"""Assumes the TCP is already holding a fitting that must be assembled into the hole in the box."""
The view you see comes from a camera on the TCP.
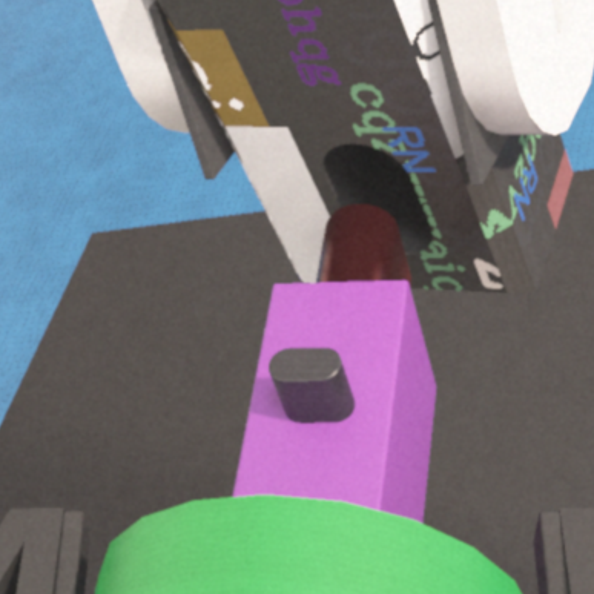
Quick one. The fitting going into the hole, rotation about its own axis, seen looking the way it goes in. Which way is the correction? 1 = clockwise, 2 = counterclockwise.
2
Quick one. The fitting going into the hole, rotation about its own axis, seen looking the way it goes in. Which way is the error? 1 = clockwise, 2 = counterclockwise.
1
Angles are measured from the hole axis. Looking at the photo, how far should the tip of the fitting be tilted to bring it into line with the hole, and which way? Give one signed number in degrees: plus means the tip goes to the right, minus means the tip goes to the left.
10.3°
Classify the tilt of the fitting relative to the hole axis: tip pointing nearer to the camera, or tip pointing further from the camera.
further
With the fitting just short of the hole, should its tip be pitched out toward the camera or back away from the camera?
Out toward the camera
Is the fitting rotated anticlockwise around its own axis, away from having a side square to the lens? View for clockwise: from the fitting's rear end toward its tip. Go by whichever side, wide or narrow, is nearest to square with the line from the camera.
yes
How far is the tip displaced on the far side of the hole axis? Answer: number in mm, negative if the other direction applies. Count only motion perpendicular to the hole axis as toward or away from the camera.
+2.5
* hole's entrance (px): [378, 201]
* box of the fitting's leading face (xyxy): [329, 204, 409, 291]
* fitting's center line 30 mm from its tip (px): [323, 568]
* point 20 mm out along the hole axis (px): [300, 393]
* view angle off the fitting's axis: 50.7°
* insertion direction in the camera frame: [0.32, -0.72, 0.61]
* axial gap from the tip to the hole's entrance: 3.2 mm
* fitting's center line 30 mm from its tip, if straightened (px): [246, 559]
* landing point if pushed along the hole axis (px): [380, 221]
